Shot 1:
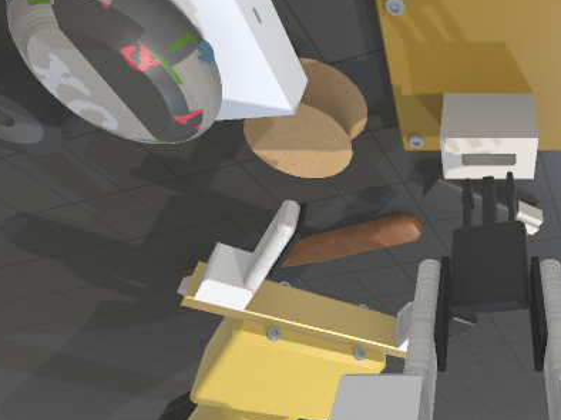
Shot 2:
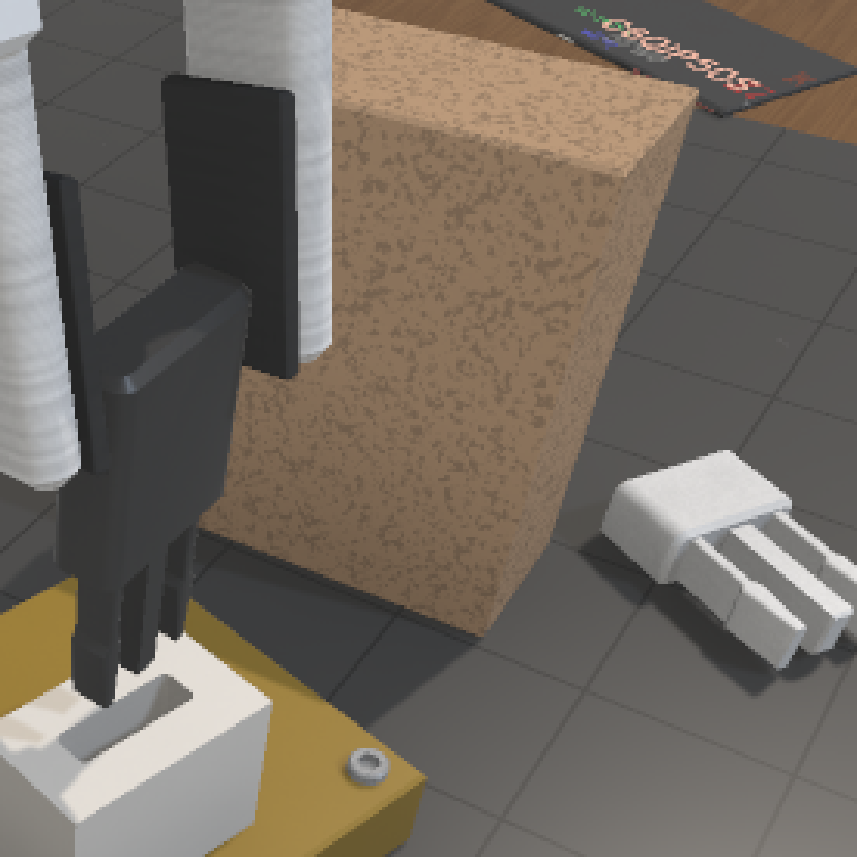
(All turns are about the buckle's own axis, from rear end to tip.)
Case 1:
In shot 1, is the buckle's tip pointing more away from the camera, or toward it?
Away
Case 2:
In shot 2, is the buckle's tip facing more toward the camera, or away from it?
Away
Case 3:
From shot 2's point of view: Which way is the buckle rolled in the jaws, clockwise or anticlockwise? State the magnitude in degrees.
Anticlockwise, 13°
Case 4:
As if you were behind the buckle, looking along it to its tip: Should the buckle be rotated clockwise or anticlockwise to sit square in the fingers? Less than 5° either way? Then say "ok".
Clockwise
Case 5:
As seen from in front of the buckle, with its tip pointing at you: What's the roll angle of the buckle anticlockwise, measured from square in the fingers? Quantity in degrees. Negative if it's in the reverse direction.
-13
